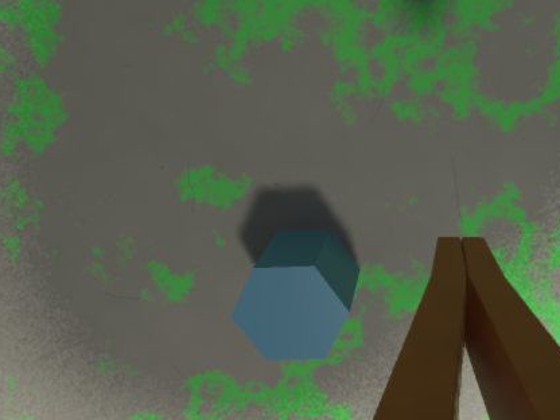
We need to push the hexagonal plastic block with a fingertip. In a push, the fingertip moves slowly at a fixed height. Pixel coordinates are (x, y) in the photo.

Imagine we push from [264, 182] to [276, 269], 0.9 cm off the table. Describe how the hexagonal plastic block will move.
It slides, and turns counterclockwise by about 15° (seen from above).

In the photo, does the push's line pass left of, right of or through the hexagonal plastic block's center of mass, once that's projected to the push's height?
Left of it

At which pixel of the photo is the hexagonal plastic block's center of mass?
[300, 291]

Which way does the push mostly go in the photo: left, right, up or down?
down
